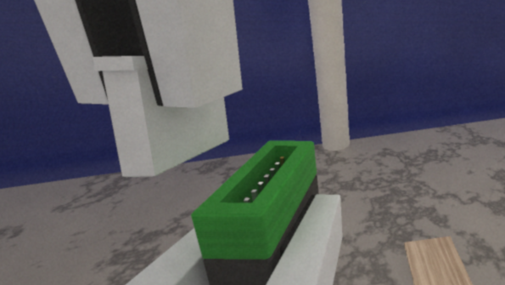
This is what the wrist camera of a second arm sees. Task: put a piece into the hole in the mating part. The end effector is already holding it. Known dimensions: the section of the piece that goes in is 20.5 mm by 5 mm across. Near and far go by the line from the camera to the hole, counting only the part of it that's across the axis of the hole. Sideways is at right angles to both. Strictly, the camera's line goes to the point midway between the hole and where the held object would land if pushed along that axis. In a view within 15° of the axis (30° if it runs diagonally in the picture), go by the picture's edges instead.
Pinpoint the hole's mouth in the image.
(265, 169)
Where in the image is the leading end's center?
(185, 155)
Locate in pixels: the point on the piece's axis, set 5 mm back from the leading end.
(182, 130)
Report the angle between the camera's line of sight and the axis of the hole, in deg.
62.4°
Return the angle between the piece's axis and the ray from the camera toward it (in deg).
75.5°
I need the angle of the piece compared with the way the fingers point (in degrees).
8.9°
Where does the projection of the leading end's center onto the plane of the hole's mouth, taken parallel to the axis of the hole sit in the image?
(189, 169)
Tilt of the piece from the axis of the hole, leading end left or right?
left
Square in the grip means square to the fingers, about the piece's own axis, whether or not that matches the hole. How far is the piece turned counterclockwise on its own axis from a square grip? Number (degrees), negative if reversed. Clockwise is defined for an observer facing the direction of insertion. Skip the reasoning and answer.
7.4
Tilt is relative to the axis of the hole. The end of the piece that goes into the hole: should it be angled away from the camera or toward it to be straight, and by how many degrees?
Away from the camera, 8.1°
